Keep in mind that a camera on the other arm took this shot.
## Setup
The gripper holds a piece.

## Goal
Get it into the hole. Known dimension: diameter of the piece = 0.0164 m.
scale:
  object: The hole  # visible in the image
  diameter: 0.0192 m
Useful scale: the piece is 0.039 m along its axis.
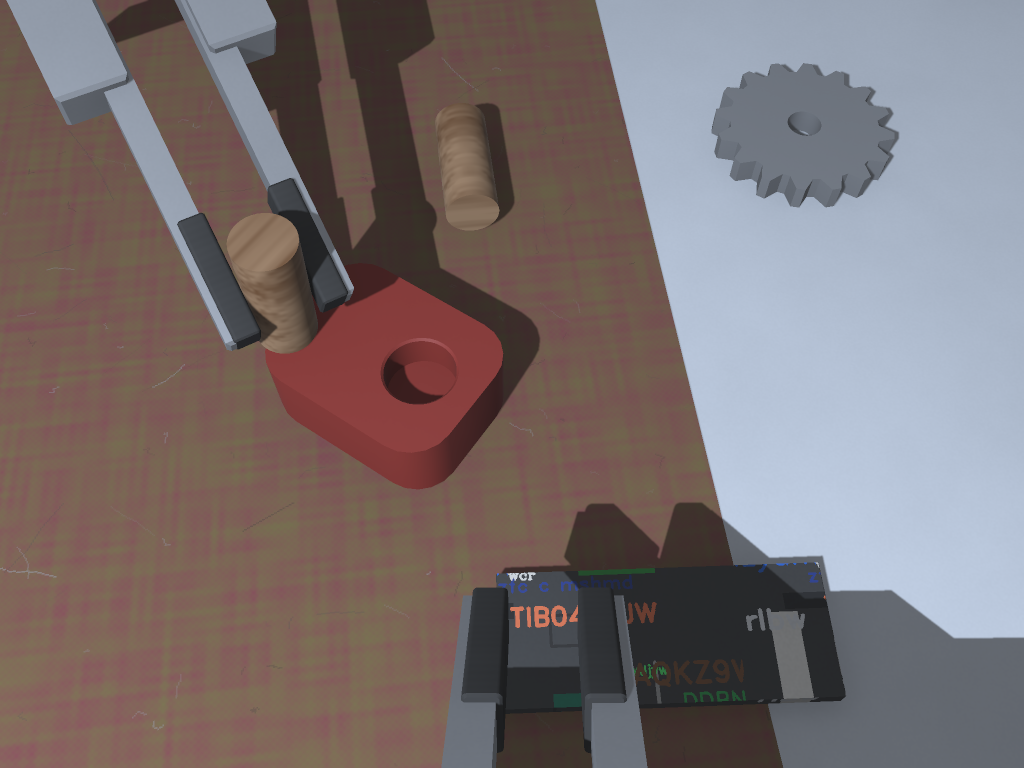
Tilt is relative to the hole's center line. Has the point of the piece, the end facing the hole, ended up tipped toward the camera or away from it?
Away from it
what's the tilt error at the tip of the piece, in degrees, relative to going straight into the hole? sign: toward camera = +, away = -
-5°
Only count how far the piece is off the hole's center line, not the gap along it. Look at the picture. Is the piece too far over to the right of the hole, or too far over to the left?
left
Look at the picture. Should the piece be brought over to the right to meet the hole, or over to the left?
right
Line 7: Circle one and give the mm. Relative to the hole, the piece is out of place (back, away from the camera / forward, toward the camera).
Back, away from the camera, 23 mm
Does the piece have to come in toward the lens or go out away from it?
in
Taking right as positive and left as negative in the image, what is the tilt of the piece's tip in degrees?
-2°
